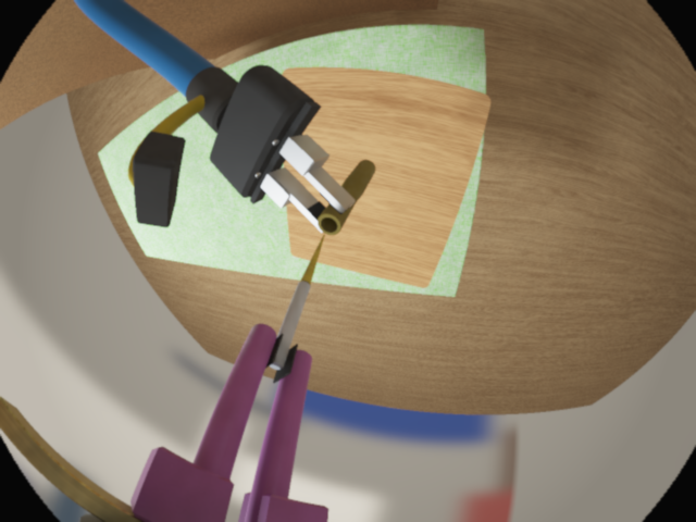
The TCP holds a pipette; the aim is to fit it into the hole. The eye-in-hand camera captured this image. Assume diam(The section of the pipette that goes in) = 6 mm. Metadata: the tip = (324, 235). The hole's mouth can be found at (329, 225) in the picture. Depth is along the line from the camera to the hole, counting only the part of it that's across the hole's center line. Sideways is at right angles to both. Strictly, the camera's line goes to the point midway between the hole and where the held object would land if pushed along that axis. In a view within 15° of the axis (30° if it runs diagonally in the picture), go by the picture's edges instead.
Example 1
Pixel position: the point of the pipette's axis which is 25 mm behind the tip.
(314, 260)
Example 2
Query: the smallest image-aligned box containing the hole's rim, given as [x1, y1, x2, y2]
[320, 217, 337, 232]
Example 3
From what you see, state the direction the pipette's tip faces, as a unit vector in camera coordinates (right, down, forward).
[0.14, -0.64, 0.75]
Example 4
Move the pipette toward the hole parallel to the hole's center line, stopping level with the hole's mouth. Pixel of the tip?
(332, 221)
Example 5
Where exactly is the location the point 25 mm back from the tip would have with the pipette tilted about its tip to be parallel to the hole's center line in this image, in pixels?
(309, 259)
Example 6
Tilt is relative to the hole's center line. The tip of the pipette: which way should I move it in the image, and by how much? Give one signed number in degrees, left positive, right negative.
-6°
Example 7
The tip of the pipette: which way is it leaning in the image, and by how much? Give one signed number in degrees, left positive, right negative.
6°
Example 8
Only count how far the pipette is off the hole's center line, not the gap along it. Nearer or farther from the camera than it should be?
nearer
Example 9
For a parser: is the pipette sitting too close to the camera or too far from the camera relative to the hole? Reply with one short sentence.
It is too close to the camera.
